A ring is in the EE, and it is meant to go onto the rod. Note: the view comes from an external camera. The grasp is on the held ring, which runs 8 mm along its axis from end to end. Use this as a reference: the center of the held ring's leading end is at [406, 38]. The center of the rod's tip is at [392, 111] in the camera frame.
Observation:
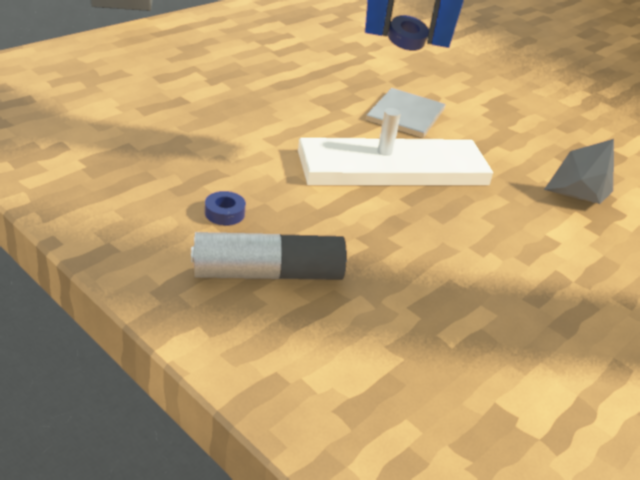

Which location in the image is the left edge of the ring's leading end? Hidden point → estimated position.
[387, 33]

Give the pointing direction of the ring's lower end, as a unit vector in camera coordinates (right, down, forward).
[-0.22, 0.63, 0.75]

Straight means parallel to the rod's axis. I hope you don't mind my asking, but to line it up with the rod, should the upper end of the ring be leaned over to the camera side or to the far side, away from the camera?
Far side

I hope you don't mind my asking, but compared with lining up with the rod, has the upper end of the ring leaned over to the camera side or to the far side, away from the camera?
Camera side

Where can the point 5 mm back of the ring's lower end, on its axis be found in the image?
[408, 31]

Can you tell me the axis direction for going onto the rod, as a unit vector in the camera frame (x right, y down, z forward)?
[-0.11, 0.79, 0.60]

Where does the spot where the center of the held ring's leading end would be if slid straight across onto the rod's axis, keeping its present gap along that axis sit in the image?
[406, 38]

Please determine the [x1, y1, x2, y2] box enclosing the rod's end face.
[384, 107, 400, 115]

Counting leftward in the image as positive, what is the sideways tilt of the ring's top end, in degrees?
-8°

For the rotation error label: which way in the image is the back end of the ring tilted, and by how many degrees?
Right, 8°

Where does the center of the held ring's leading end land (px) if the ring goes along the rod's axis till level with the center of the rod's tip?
[391, 112]
